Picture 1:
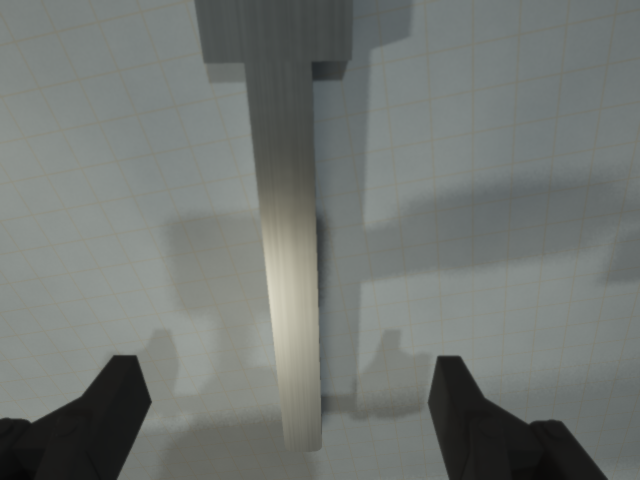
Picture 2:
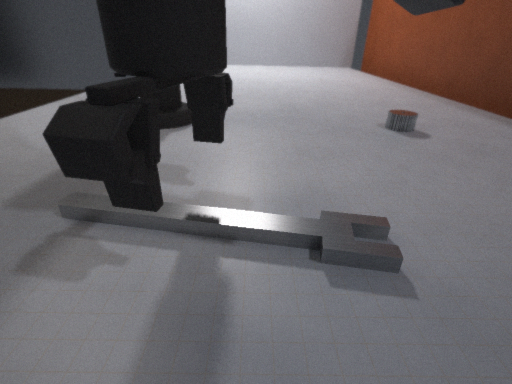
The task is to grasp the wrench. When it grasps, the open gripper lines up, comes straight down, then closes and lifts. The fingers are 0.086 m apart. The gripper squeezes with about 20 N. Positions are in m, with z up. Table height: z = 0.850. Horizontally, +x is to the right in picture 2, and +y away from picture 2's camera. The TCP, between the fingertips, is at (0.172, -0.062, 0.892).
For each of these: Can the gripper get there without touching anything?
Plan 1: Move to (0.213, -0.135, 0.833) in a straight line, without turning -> No.
